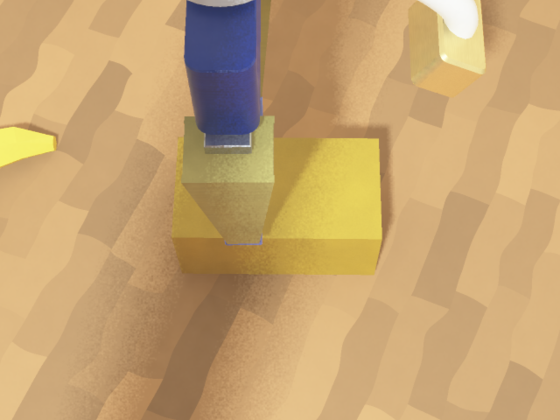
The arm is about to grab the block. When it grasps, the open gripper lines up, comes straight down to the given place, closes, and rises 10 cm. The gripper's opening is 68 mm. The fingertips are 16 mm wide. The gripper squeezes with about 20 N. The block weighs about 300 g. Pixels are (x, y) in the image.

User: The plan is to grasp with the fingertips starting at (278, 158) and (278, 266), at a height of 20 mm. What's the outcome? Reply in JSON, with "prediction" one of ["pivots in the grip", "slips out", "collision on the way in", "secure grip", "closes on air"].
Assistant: {"prediction": "secure grip"}
